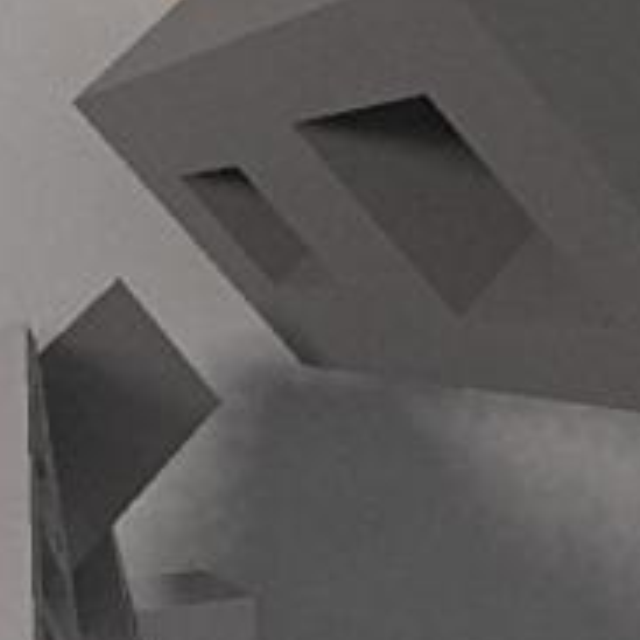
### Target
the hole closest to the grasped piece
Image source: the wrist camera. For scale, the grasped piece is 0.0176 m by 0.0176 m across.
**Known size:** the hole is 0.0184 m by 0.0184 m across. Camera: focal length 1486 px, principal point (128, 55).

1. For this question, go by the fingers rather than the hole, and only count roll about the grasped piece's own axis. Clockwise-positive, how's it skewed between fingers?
-28°
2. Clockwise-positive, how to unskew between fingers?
+28°
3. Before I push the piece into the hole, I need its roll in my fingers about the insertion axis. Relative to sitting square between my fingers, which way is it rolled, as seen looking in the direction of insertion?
Counterclockwise
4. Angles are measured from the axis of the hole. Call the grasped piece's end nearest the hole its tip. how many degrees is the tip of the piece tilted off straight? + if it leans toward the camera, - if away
-22°
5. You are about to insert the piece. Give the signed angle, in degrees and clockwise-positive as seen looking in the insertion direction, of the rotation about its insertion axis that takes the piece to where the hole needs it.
+6°
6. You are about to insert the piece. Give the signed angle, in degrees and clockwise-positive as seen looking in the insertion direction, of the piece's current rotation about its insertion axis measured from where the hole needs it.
-6°
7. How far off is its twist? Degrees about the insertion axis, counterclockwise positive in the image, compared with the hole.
+6
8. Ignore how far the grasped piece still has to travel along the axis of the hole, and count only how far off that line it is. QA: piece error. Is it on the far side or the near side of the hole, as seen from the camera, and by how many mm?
Far side, 3.6 mm
